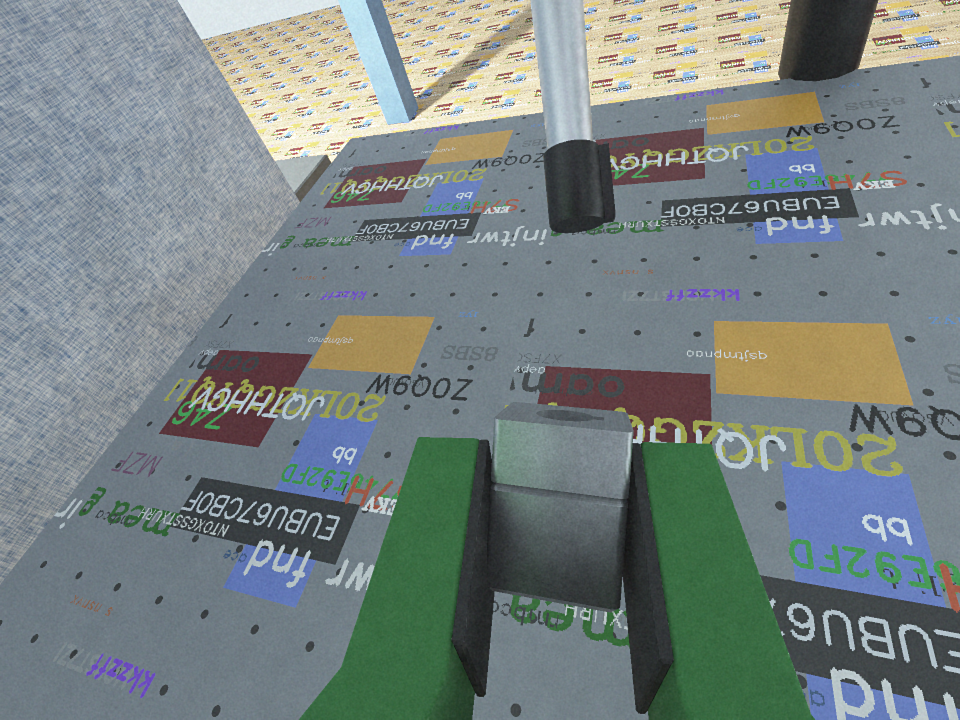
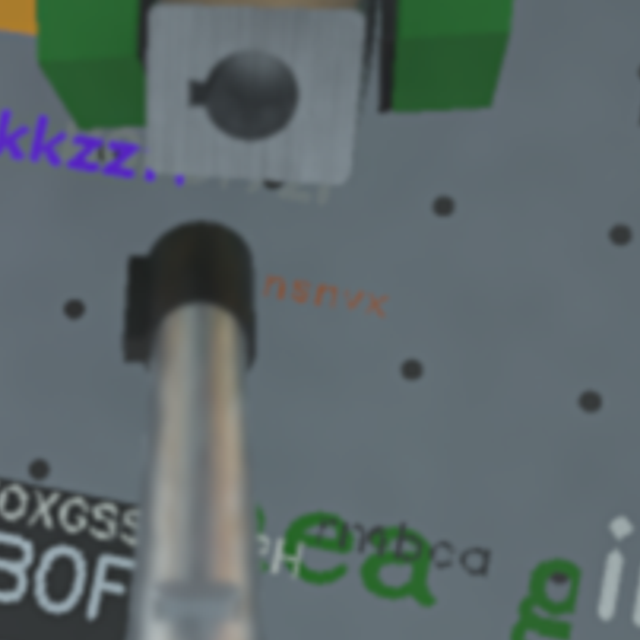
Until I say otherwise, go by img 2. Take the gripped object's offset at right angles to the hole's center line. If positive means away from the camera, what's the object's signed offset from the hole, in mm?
+1 mm
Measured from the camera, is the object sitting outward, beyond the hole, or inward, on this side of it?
Outward
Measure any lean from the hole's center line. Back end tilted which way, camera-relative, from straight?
Away from the camera.
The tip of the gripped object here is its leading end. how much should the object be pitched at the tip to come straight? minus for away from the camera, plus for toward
-2°
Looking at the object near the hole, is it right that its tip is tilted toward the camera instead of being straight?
Yes
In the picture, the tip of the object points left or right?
left
